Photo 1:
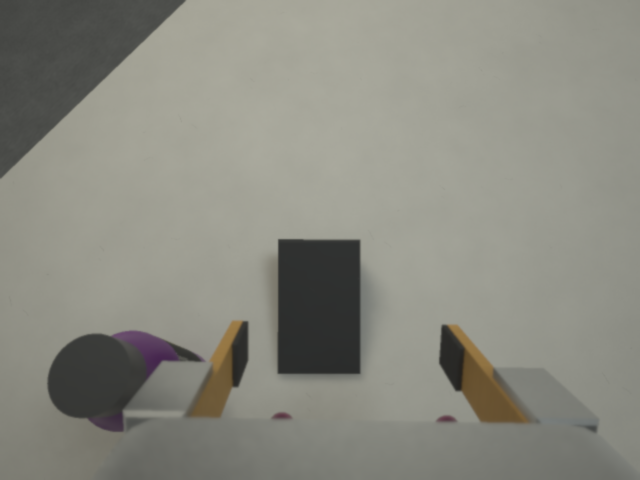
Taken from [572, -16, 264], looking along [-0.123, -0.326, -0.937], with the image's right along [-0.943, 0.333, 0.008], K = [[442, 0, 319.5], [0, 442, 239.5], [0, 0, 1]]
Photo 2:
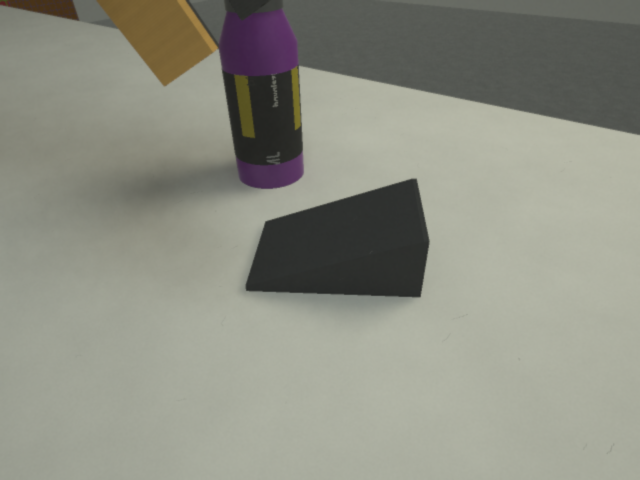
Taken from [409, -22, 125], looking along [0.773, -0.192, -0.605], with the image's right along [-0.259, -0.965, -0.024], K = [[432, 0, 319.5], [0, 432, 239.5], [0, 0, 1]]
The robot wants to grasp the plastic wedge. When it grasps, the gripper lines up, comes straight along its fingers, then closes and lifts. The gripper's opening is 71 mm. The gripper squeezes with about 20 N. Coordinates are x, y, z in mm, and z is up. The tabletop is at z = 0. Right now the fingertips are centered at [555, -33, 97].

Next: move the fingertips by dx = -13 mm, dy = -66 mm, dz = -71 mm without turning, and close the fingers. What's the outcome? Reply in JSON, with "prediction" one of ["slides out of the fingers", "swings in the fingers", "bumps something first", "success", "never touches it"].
{"prediction": "success"}

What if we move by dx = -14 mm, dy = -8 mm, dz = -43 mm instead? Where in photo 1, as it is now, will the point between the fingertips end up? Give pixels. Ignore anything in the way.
[360, 327]

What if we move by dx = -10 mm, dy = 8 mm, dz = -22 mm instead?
[369, 360]
